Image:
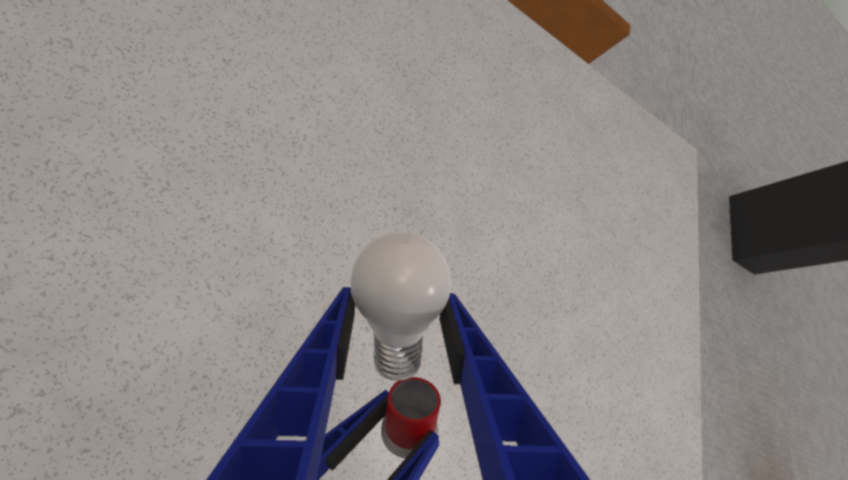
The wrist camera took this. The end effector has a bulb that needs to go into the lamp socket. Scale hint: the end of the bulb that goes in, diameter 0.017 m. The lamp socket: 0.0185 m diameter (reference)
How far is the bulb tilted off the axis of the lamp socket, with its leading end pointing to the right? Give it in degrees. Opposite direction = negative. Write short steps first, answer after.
Leading end at [397, 362]
50 mm back along its center line: [402, 244]
If it were straight, that would be at [410, 244]
The difference has a component of 7.7 px to the left
At about 3.45 px/mm, that's 7.7 / 3.45 = 2.2 mm
Its back end leans asin(2.2 / 50) = 3° that way, so its leading end points to the right
So: 3
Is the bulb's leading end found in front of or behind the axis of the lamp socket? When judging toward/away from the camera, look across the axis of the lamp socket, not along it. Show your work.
Leading end at [397, 362], lamp socket at [414, 398]
Gap along the axis ≈ 27.4 mm
Pushed straight in, it lands at [391, 411]
Its miss has a component of 15.7 px toward the viewer
Scale that way ≈ 2.19 px/mm
Offset = 15.7 / 2.19 = 7.2 mm
So: In front
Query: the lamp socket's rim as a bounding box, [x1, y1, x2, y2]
[391, 379, 437, 418]
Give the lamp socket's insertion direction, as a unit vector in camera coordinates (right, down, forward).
[-0.11, 0.84, 0.54]
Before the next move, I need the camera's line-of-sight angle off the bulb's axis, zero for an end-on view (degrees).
41
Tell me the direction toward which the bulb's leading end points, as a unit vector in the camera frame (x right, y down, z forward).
[-0.07, 0.84, 0.54]
